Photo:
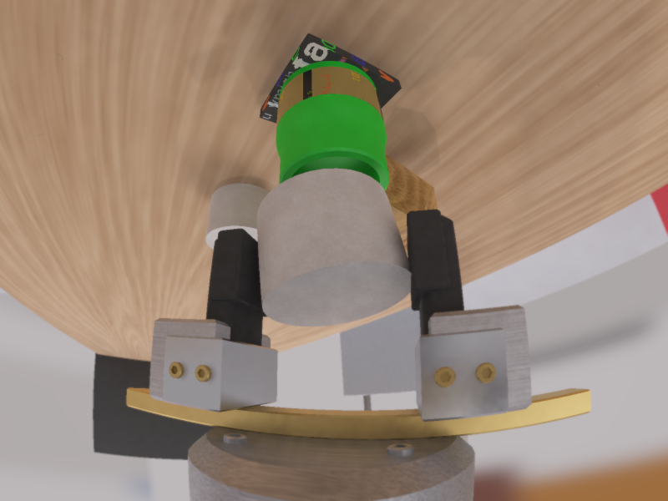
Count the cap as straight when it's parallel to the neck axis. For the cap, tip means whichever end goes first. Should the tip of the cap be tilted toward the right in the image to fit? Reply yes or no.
yes
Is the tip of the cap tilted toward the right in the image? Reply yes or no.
no
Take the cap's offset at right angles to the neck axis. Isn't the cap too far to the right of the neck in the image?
No
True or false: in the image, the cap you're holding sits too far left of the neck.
True
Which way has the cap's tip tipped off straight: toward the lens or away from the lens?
Away from the lens, by 6.4°.
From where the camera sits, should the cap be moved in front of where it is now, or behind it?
behind
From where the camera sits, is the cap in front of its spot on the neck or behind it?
in front
